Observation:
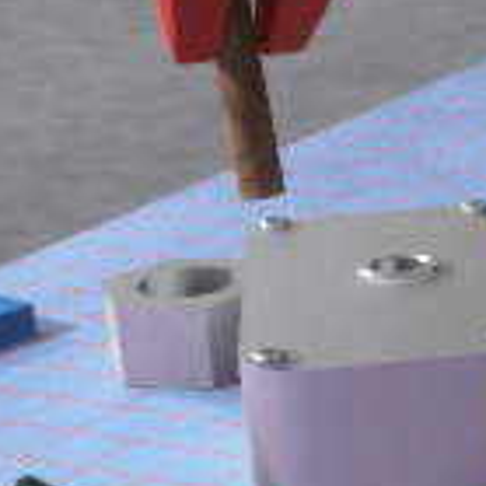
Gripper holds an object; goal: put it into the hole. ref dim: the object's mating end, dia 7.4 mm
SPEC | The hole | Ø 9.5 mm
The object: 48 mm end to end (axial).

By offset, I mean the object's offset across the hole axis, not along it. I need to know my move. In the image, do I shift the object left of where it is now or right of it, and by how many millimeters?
Right of it, 21.6 mm
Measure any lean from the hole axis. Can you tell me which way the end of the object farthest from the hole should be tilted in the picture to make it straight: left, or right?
Right
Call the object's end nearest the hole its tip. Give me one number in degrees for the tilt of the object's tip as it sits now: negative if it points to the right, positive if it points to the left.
-5°
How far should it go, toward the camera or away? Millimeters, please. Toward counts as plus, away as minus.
-36.6 mm
